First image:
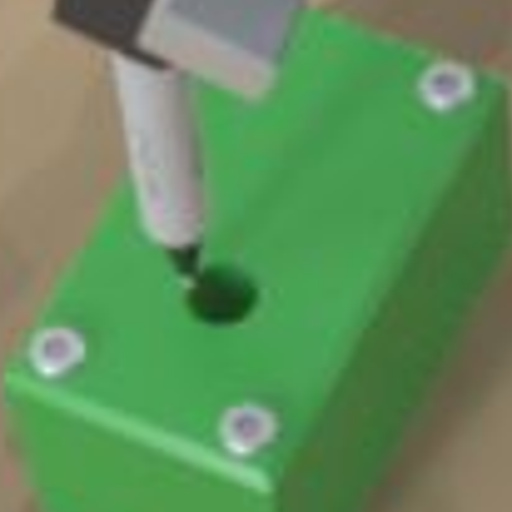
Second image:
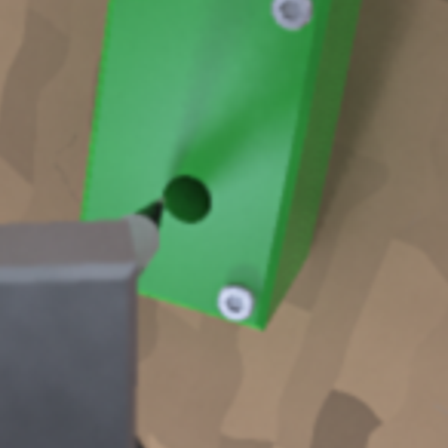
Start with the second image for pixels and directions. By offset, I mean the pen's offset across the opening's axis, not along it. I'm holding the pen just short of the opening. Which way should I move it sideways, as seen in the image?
Right.
